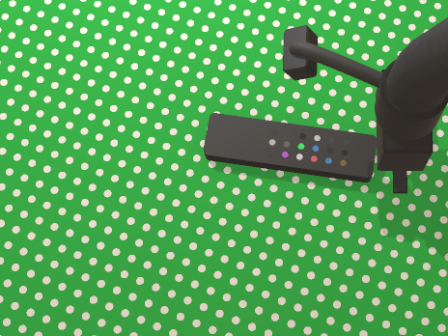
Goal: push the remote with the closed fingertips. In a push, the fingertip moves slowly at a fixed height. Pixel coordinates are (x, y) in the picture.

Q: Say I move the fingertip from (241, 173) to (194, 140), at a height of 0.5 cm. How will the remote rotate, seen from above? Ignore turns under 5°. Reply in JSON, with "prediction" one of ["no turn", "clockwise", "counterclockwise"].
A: {"prediction": "clockwise"}
